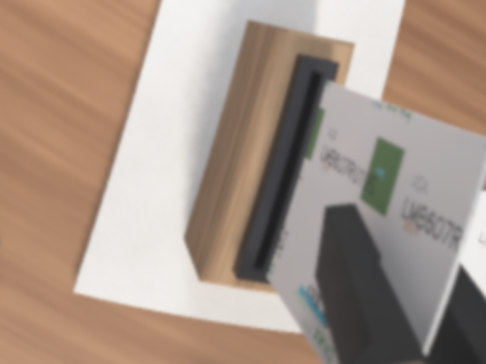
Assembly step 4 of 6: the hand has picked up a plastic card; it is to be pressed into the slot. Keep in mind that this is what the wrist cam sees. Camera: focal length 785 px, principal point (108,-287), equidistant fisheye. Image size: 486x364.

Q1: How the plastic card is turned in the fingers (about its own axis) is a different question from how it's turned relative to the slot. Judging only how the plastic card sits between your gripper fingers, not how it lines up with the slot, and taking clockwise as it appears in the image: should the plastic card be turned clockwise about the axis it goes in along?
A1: No
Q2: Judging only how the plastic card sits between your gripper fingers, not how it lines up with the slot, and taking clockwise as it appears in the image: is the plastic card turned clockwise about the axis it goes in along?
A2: Yes
